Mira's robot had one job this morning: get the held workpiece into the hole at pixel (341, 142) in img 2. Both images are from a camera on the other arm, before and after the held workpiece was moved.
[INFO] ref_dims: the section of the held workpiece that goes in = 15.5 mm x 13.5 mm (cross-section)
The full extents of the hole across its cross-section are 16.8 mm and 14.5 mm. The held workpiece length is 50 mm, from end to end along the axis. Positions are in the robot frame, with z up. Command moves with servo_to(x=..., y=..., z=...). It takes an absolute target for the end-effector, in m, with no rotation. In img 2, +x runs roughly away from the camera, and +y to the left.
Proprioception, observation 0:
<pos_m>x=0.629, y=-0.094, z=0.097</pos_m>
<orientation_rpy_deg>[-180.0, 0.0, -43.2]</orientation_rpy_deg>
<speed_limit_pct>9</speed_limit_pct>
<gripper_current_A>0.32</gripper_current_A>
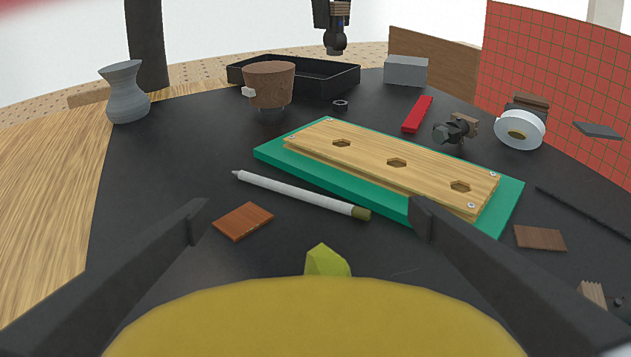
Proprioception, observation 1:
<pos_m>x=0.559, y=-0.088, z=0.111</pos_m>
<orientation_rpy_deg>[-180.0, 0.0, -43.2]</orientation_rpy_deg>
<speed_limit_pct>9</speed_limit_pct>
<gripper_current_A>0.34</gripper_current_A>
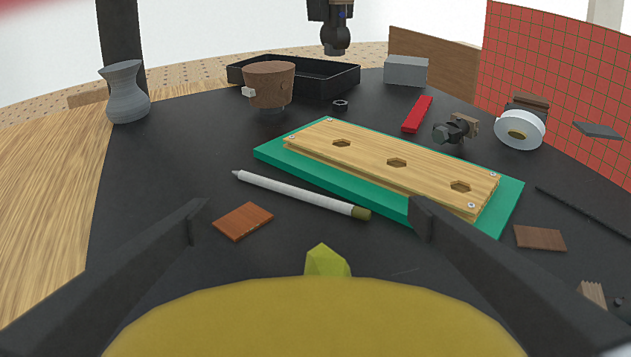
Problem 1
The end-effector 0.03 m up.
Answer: servo_to(x=0.559, y=-0.088, z=0.141)
